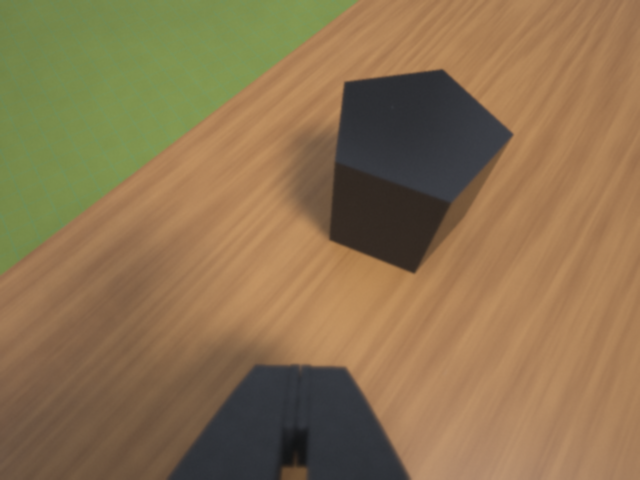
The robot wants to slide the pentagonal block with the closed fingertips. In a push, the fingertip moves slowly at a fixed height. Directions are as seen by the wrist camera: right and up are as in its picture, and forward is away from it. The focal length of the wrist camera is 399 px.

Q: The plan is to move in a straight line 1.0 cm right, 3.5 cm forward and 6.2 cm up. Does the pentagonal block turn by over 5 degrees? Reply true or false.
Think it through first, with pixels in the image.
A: The push goes from (300, 381) to (339, 134).
In the image, it goes mostly up.
The center of mass is at (402, 173). Projected to the push's height, it's at (413, 135).
The push's line passes left of the center of mass.
Pushing up, left of the center of mass, turns it clockwise.
Answer: true

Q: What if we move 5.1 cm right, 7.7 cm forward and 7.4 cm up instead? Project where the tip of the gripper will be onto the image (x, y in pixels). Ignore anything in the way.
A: (435, 130)

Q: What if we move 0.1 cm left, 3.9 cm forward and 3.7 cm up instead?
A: (303, 217)
